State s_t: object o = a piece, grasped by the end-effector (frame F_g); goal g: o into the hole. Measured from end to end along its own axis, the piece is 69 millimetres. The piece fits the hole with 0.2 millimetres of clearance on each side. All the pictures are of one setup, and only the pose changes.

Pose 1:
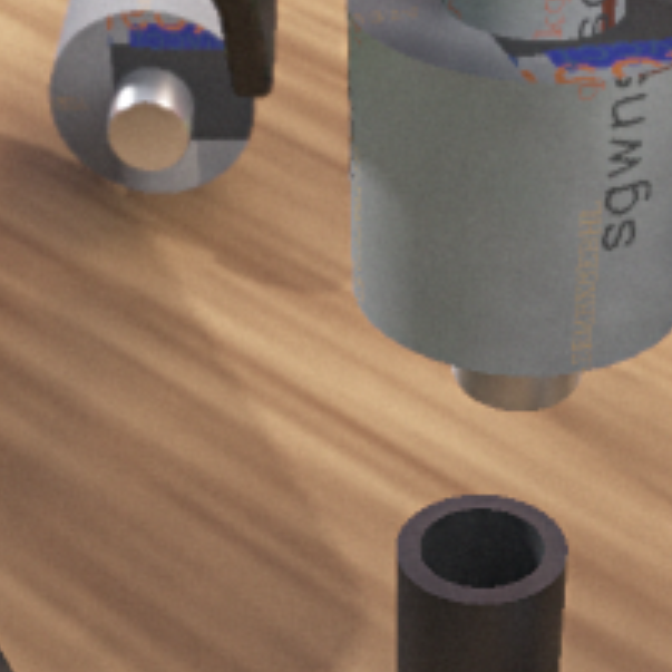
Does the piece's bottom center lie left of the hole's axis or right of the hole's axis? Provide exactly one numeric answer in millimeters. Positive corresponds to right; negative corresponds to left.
2.1

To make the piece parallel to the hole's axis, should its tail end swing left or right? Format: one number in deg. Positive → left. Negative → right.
0

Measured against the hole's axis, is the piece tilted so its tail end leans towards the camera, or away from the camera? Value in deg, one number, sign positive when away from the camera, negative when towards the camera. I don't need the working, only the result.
0

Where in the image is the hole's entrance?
x=482, y=547

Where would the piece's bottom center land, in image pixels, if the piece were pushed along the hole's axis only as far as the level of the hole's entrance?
x=510, y=529

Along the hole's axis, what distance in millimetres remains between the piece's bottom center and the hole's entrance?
14.2 mm

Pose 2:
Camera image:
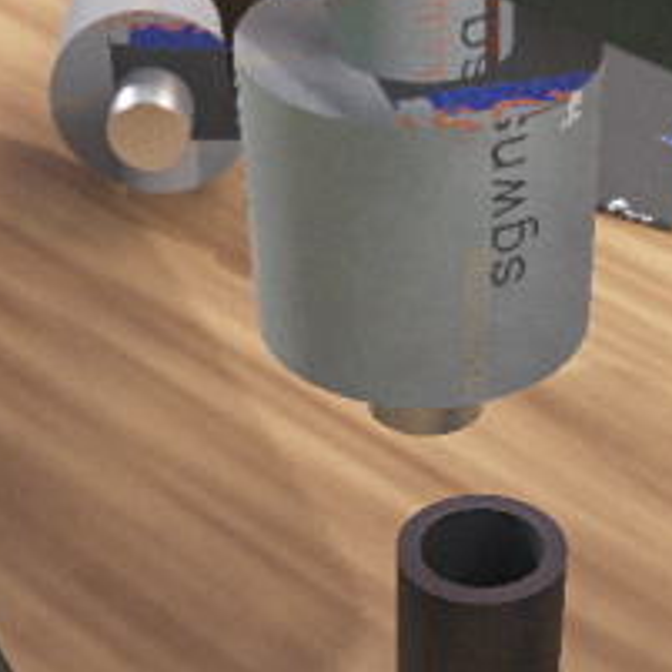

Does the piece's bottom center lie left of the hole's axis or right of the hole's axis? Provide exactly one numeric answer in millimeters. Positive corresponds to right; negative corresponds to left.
-4.3

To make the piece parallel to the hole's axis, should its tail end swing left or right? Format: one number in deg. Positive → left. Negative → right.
-1

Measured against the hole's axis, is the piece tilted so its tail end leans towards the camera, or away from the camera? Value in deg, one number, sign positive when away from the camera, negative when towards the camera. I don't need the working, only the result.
-2

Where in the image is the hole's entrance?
x=482, y=547

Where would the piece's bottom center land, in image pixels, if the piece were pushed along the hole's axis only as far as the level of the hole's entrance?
x=425, y=520

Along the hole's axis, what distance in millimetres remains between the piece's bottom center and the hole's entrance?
11.4 mm

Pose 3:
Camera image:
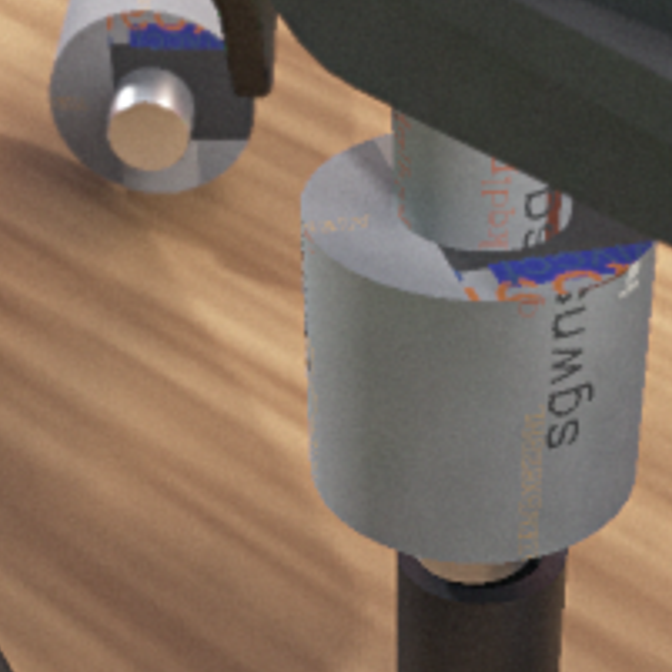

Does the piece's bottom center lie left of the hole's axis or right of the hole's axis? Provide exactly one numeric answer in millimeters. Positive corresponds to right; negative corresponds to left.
-0.7

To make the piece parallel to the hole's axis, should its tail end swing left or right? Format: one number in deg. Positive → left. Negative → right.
0

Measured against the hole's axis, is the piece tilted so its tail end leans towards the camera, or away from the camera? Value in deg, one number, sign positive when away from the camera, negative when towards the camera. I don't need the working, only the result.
0

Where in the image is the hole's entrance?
x=482, y=547

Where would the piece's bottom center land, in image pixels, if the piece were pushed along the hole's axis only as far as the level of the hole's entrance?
x=472, y=563

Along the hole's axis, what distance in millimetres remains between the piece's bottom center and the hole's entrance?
1.8 mm

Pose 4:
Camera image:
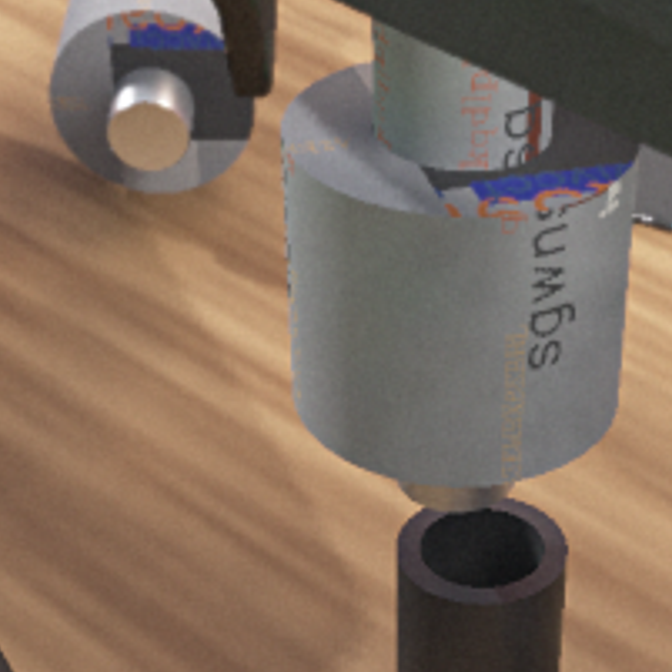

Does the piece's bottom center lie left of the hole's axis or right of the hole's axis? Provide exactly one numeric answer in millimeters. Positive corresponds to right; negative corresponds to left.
-2.1

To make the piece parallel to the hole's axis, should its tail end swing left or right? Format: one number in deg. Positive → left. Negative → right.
0

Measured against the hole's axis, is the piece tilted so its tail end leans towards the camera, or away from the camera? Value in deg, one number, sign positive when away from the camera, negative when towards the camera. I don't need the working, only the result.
0

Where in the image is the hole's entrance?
x=482, y=547

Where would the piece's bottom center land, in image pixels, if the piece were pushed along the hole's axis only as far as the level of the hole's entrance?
x=454, y=533

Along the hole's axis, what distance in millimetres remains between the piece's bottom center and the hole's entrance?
5.5 mm

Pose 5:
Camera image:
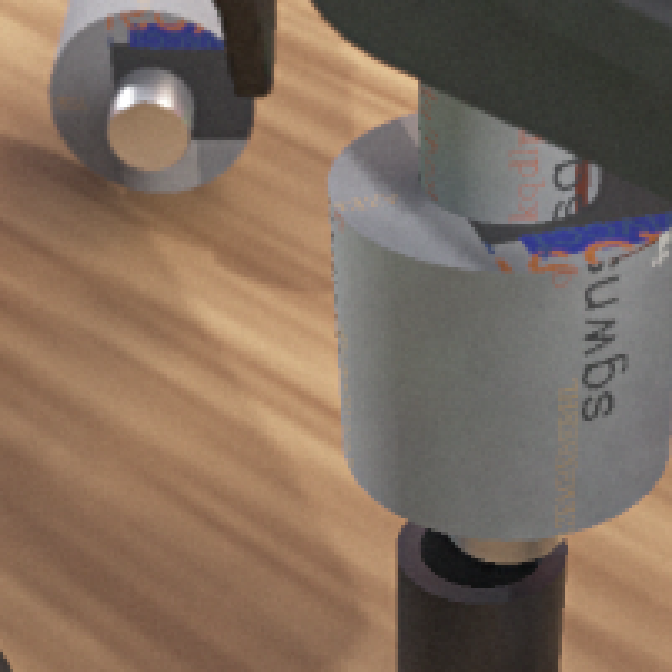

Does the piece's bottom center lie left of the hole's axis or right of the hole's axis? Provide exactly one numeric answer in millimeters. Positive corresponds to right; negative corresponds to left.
1.8

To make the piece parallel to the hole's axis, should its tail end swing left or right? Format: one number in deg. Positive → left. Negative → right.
-2

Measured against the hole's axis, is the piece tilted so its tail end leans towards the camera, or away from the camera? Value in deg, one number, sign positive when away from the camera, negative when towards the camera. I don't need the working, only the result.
0

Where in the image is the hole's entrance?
x=482, y=547

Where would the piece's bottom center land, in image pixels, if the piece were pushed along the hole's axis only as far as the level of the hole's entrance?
x=505, y=561

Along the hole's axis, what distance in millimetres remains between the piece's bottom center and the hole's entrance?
3.5 mm

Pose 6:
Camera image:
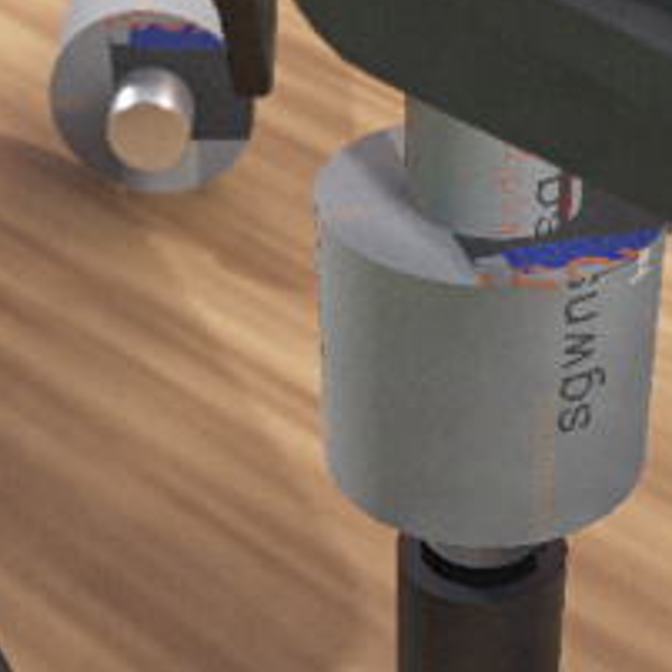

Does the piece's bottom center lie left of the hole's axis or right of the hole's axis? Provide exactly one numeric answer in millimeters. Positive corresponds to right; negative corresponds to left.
0.0

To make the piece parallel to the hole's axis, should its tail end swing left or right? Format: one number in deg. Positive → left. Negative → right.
0

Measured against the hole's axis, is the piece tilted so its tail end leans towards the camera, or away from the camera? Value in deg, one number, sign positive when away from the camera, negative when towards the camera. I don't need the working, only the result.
0

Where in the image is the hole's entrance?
x=482, y=547

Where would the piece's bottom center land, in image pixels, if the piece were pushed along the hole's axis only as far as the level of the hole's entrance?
x=482, y=547

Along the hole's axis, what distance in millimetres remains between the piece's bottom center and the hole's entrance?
1.6 mm

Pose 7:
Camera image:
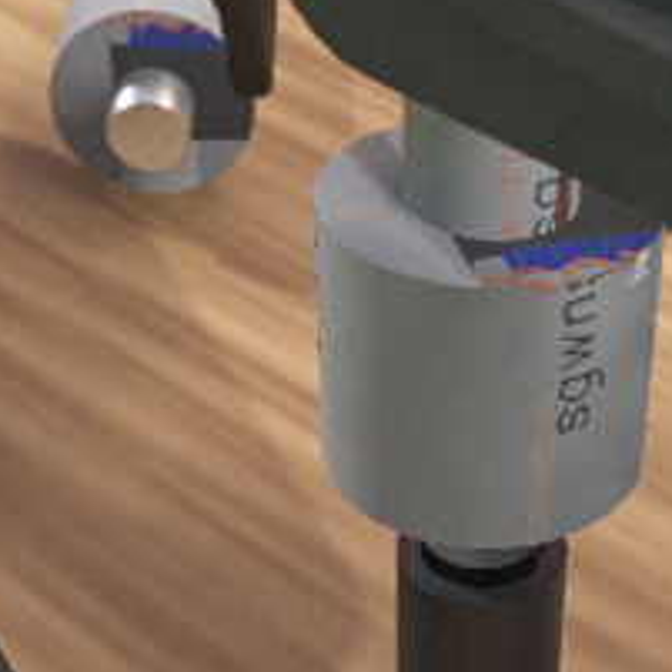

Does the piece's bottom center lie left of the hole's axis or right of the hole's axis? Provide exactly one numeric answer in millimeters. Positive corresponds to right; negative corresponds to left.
-0.1

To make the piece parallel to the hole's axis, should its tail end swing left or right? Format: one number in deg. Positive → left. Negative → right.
0

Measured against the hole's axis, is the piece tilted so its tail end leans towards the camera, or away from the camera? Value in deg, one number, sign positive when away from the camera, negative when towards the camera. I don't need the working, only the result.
0

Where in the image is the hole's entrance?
x=482, y=547

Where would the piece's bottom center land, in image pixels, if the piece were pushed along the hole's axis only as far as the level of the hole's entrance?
x=480, y=546

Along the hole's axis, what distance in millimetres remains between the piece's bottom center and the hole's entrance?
1.5 mm

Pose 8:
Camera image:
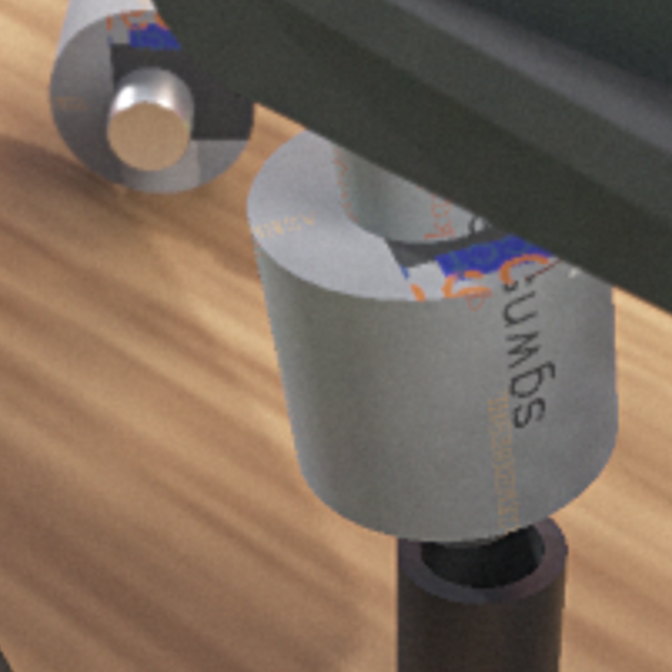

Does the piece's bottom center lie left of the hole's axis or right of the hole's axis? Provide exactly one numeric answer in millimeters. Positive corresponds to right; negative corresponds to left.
-1.2

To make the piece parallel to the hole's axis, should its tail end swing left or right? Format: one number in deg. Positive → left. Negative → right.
-6

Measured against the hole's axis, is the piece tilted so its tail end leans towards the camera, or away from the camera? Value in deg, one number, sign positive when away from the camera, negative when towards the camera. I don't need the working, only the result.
-6

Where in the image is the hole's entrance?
x=482, y=547

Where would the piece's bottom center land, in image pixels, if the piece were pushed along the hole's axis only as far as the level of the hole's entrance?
x=466, y=537

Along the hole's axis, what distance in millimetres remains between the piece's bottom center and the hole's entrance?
3.0 mm
